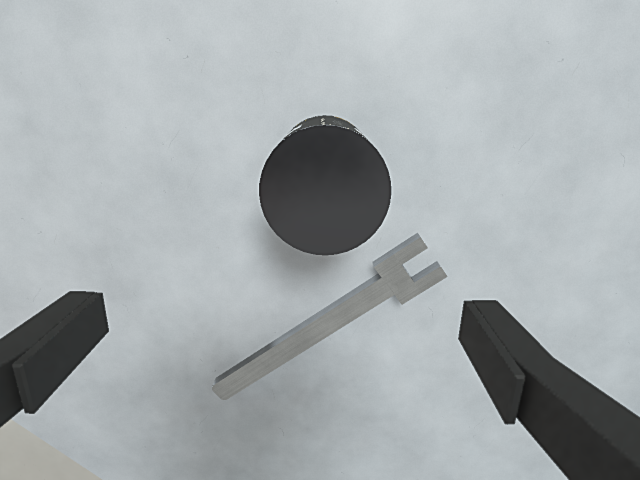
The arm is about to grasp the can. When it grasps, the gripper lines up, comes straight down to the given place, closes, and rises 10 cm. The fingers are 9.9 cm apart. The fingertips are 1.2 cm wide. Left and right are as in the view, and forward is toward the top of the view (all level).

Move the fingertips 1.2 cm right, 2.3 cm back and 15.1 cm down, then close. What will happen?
It slips out as the fingers close.
